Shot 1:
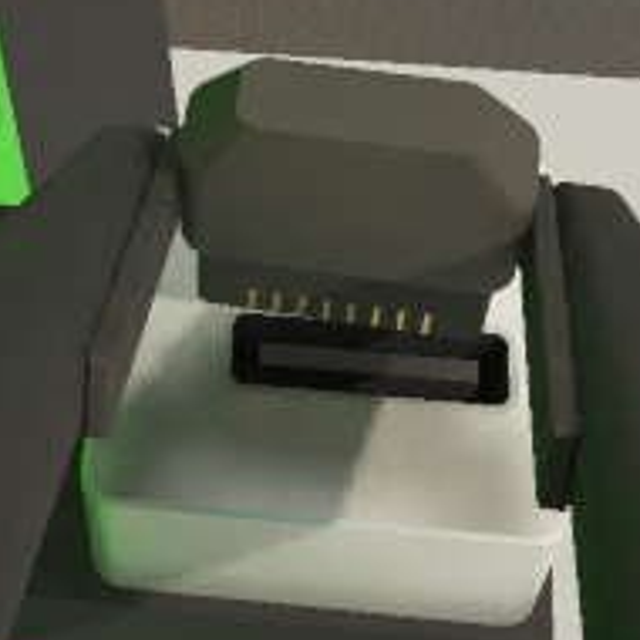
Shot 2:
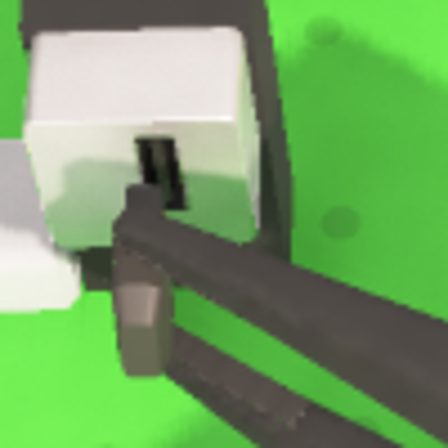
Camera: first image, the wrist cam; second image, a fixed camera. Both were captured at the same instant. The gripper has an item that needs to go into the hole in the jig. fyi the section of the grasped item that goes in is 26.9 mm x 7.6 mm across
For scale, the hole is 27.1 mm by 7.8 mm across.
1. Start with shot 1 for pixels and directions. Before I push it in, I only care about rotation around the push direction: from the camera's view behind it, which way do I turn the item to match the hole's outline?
Counterclockwise
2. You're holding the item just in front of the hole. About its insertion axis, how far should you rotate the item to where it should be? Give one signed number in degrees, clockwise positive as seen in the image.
-3.9°
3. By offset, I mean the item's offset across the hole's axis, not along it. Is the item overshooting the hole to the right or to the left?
left
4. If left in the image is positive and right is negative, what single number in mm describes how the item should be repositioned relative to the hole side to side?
-3.6 mm
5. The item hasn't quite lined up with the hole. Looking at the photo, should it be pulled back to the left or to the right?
It should be pulled back to the right.
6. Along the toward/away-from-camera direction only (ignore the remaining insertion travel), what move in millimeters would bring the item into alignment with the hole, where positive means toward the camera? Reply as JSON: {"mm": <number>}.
{"mm": 2.3}
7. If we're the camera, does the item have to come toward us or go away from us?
toward us
